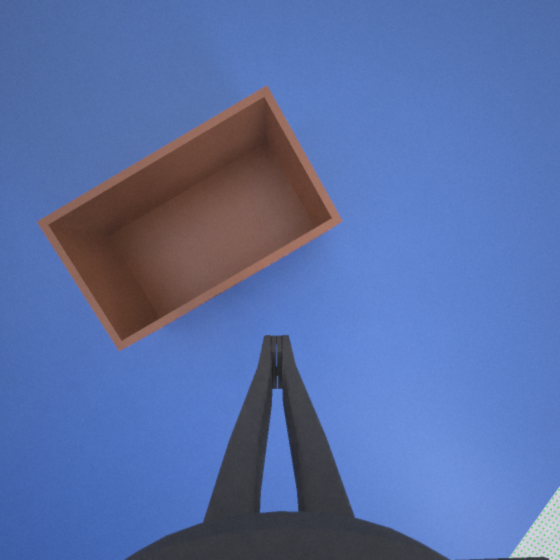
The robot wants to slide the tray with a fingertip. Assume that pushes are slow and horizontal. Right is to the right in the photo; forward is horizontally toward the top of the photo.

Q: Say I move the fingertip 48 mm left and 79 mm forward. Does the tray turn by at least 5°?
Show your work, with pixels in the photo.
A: The push goes from (276, 353) to (188, 212).
In the photo, it goes mostly up.
The center of mass is at (207, 229). Projected to the push's height, it's at (199, 225).
The push's line passes through the center of mass.
Pushing up, through the center of mass, slides it with almost no turn.
Answer: No.

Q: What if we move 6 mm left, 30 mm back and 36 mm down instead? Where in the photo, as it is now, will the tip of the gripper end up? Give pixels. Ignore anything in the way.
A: (267, 377)

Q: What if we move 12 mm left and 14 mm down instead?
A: (257, 345)

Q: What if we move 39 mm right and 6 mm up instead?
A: (346, 356)

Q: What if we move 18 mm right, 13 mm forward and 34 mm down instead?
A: (302, 318)

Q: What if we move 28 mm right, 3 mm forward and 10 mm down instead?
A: (322, 342)

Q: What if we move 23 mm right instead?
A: (316, 353)
